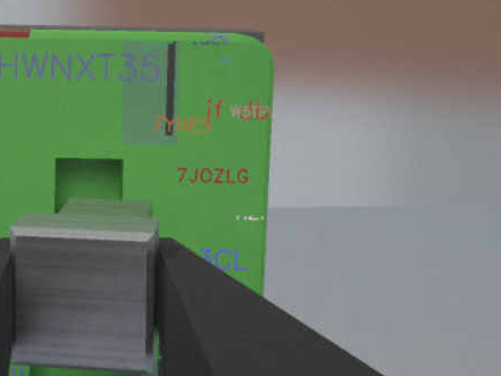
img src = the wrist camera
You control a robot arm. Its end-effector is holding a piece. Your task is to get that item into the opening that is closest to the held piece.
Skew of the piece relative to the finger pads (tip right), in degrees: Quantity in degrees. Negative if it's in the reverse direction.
9

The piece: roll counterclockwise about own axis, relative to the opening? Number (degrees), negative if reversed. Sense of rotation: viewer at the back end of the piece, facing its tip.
1

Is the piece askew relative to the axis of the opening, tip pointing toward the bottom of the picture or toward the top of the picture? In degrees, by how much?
1° down

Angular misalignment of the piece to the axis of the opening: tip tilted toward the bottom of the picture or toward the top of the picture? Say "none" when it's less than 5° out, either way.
none

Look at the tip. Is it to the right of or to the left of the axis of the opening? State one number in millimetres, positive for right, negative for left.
3.9

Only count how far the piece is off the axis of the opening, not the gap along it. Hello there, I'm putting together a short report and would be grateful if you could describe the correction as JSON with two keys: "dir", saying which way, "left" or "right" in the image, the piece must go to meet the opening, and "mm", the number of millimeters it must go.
{"dir": "left", "mm": 3.9}

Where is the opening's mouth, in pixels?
[88, 191]

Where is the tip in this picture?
[111, 240]

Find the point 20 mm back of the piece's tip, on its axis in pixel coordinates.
[93, 274]

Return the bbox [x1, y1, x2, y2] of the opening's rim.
[54, 157, 123, 225]

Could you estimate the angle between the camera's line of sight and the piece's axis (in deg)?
18

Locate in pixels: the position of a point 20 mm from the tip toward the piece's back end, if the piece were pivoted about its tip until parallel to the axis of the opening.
[114, 276]

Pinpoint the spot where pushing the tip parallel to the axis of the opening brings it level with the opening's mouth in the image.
[106, 191]

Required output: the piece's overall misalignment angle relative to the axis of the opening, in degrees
9
